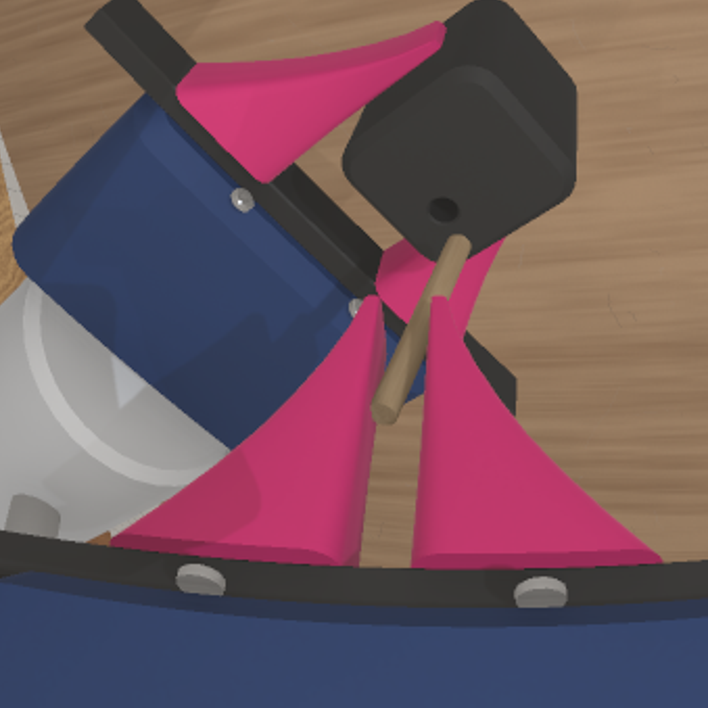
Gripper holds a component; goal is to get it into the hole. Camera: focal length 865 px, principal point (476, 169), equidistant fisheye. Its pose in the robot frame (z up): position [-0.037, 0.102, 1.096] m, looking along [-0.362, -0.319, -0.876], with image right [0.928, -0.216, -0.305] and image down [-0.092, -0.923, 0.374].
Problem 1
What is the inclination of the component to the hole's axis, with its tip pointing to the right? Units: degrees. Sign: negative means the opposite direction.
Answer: +8
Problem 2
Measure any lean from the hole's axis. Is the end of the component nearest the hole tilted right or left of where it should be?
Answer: right
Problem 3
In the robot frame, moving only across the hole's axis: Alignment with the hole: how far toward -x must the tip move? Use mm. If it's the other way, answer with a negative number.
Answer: +3
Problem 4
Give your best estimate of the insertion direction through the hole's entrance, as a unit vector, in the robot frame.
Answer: [-0.16, 0.19, -0.97]
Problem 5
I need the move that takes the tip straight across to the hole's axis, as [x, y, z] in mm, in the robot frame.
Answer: [-3.4, 1.5, 0.9]
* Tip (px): (459, 244)
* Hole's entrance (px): (443, 211)
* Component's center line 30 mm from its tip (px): (404, 366)
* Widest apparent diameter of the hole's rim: 30 px
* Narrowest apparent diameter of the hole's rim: 24 px
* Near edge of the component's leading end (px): (461, 235)
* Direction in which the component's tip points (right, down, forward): [0.24, -0.49, 0.84]
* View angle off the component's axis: 38°
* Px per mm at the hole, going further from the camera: 4.7
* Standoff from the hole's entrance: 8 mm
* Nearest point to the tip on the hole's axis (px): (436, 240)
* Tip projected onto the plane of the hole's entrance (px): (465, 215)
